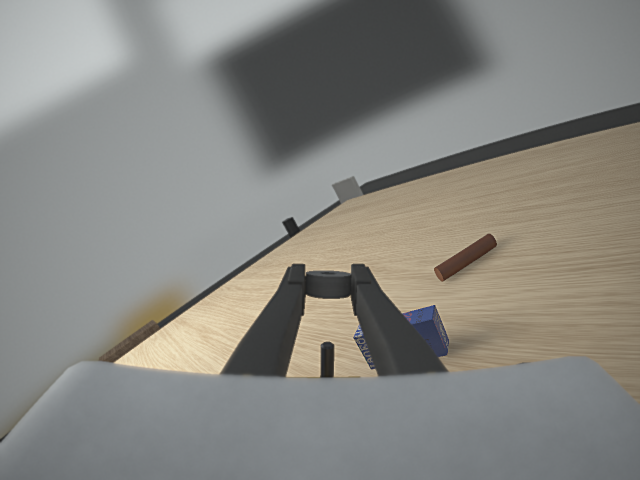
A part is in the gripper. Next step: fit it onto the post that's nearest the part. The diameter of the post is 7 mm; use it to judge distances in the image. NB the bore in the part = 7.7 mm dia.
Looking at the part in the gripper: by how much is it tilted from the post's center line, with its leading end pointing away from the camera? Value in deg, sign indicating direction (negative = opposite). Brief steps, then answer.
Leading end at [327, 294]
10 mm back along its center line: [328, 273]
If it were straight, that would be at [328, 274]
The difference has a component of 1.3 px further from the camera
At about 0.7 px/mm, that's 1.3 / 0.7 = 1.9 mm
Its back end leans asin(1.9 / 10) = 11° that way, so its leading end points nearer to the camera
Final answer: -11
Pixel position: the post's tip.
[327, 344]
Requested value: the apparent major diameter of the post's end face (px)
10 px
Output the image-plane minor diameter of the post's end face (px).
5 px
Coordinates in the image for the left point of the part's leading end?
[305, 293]
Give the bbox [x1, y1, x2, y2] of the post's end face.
[322, 341, 332, 346]
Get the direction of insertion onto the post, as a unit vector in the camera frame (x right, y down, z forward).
[-0.01, 0.97, 0.25]
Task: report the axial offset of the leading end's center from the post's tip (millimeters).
26.6 mm
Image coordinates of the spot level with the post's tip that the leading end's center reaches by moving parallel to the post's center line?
[327, 344]
